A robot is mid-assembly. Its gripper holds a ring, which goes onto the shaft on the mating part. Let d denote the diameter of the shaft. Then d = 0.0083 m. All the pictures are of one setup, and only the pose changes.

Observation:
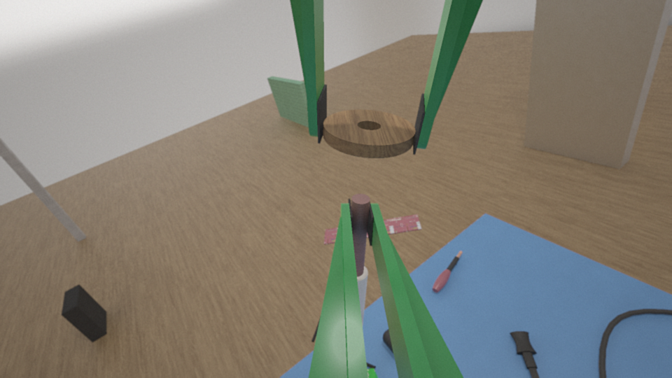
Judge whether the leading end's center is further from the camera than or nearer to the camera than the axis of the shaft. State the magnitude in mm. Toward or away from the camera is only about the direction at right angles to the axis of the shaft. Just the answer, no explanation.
further, 5 mm
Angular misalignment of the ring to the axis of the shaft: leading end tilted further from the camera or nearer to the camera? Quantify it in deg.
further, 1°
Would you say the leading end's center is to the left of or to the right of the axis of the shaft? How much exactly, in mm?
right, 1 mm
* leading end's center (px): (367, 137)

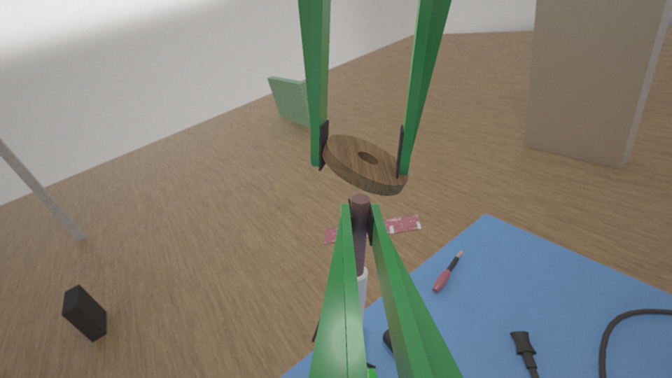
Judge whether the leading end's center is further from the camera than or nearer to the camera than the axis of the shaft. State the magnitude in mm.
further, 1 mm
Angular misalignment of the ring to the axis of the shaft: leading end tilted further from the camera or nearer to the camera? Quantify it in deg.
nearer, 3°
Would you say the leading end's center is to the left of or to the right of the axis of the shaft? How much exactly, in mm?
0 mm
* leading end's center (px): (362, 168)

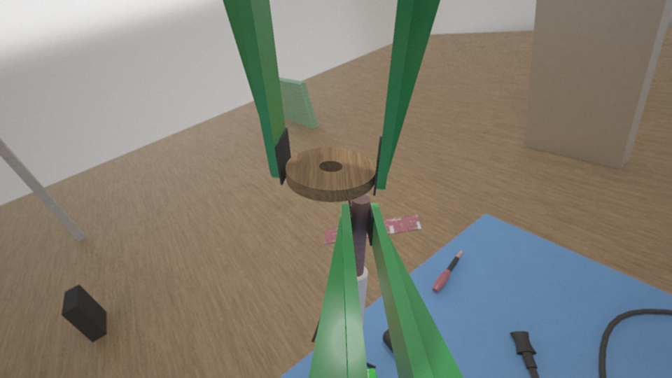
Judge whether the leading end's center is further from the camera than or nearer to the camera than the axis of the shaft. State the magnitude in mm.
nearer, 3 mm
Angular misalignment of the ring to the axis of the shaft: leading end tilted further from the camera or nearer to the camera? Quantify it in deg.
0°
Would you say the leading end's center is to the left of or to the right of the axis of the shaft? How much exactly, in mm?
left, 14 mm
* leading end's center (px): (330, 177)

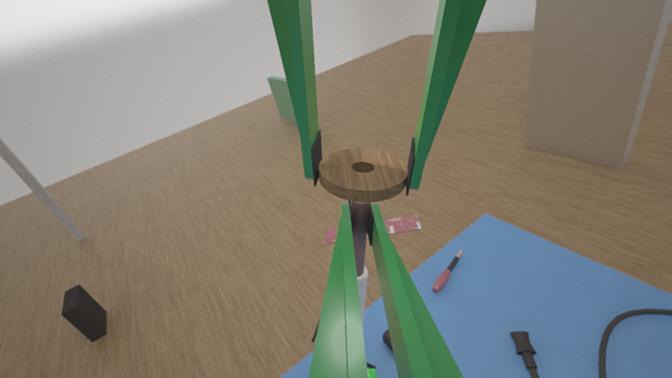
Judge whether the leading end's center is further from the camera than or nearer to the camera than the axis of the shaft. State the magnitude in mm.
0 mm
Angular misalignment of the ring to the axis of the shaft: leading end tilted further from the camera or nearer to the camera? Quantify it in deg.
0°
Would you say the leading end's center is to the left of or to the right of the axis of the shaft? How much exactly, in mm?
0 mm
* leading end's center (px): (362, 178)

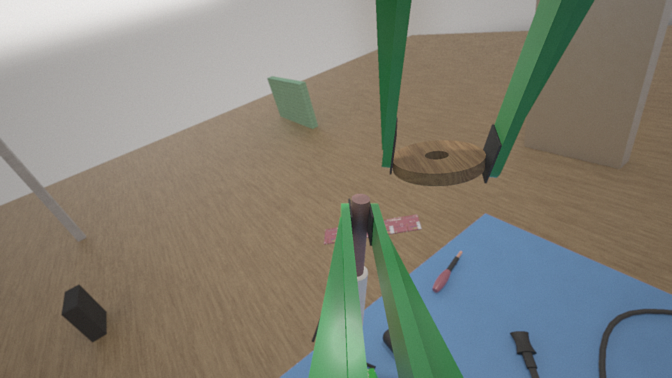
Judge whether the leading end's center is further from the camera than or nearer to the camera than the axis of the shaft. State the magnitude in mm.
further, 9 mm
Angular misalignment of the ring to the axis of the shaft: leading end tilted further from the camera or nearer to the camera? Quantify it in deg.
nearer, 4°
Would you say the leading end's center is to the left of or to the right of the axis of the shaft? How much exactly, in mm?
right, 31 mm
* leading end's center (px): (436, 167)
